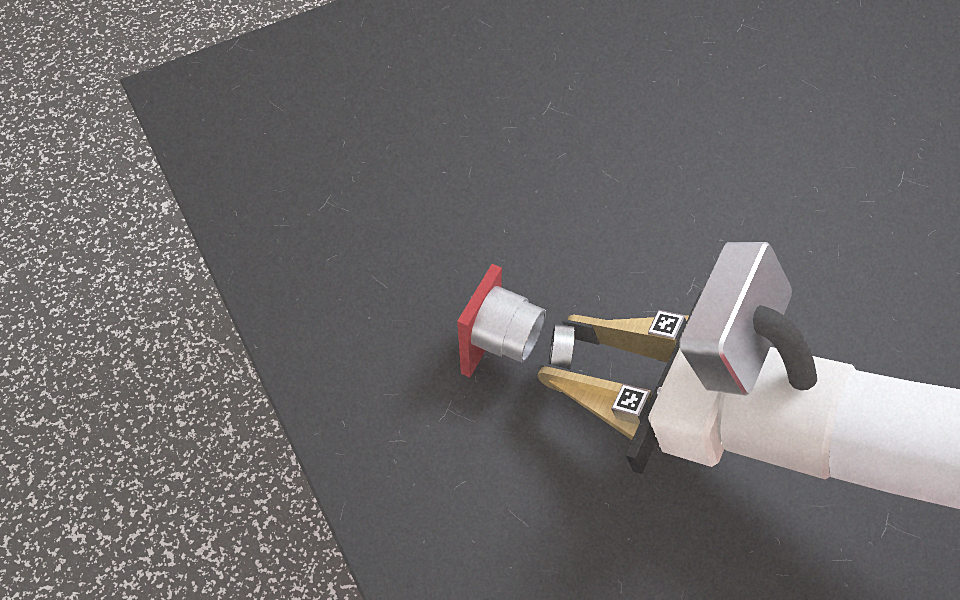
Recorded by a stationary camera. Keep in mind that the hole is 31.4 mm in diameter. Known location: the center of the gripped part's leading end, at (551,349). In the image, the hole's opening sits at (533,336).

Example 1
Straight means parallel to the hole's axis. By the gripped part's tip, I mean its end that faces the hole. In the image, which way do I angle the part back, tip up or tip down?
Tip up
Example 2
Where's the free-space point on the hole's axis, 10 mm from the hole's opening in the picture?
(548,342)
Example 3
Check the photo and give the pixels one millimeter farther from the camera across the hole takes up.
0.3
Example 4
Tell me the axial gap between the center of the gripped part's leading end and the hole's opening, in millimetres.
12.4 mm
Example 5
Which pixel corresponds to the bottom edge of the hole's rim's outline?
(523,359)
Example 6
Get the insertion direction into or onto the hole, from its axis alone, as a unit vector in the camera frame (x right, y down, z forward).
[-0.89, -0.38, 0.25]
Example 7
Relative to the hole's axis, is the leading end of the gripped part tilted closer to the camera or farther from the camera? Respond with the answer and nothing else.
closer
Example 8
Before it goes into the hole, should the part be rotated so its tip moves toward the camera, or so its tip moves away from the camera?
It should be rotated so its tip moves away from the camera.
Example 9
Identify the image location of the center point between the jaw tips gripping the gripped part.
(554,349)
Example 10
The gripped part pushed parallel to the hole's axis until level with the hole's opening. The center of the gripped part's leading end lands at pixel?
(533,341)
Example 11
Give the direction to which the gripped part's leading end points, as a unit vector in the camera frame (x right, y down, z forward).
[-0.99, -0.13, 0.03]
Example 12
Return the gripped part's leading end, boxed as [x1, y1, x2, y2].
[548, 324, 554, 374]
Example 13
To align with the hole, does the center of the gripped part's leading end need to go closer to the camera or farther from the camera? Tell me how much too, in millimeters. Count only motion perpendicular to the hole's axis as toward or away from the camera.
Hard to tell from this view: probably between 11.0 mm closer and 4.0 mm farther. I'd look again from closer, or from another side.
